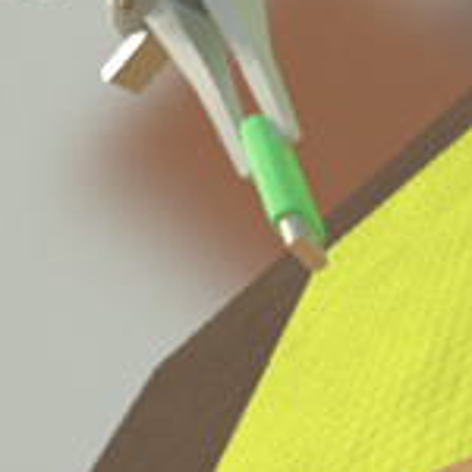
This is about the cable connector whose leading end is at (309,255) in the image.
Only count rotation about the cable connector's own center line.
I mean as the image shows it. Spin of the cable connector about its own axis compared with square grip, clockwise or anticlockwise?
clockwise

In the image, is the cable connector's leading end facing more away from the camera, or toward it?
toward

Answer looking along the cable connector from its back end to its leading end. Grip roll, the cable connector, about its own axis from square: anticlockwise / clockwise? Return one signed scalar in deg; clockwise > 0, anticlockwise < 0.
-17.7
